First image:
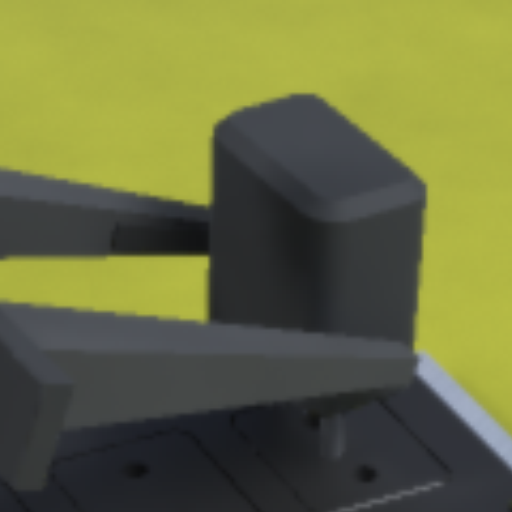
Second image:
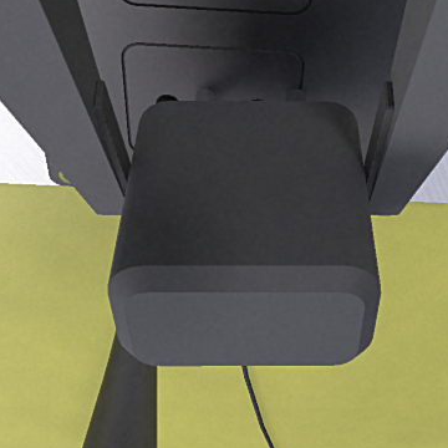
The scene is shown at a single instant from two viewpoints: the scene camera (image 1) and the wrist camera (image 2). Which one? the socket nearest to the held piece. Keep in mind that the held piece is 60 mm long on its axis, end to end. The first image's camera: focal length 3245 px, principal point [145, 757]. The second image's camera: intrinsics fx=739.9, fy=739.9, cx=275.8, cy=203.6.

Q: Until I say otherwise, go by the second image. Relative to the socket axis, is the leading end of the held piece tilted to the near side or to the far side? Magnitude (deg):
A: 0°
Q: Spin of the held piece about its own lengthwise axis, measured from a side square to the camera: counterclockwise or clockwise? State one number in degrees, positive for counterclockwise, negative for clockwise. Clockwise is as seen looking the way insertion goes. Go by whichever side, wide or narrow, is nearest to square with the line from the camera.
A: 2
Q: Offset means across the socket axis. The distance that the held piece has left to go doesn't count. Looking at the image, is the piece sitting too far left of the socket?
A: No
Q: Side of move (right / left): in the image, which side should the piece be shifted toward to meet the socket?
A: Left
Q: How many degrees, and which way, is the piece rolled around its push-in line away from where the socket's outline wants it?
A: 3° counterclockwise.
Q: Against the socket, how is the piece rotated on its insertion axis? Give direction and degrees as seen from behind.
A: Anticlockwise 3°
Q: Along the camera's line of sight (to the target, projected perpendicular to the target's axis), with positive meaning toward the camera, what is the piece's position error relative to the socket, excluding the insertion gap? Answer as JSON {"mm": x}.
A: {"mm": 3.4}
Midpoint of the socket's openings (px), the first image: [339, 447]
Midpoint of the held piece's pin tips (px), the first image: [303, 429]
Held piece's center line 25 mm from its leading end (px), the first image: [309, 314]
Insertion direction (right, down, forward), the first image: [-0.02, 0.77, 0.64]
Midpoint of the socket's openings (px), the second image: [212, 106]
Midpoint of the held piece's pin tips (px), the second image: [250, 96]
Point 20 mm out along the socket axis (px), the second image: [207, 169]
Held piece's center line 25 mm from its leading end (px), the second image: [248, 176]
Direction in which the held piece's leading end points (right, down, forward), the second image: [-0.01, -0.71, 0.71]
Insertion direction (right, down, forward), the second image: [-0.01, -0.71, 0.71]
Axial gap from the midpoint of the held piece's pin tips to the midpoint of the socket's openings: 0.2 mm
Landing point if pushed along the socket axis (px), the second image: [250, 95]
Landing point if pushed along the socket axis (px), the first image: [303, 429]
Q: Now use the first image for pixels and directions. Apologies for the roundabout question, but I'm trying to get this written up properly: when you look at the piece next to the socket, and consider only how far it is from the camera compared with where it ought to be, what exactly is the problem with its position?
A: It's too far from the camera
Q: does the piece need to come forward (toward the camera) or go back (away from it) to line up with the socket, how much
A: forward, 5.1 mm
